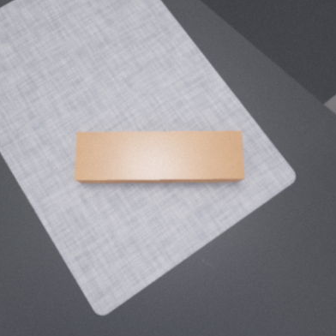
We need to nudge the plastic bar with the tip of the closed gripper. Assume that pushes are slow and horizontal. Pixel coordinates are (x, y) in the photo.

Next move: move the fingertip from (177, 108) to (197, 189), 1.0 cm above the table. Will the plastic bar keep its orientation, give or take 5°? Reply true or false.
false
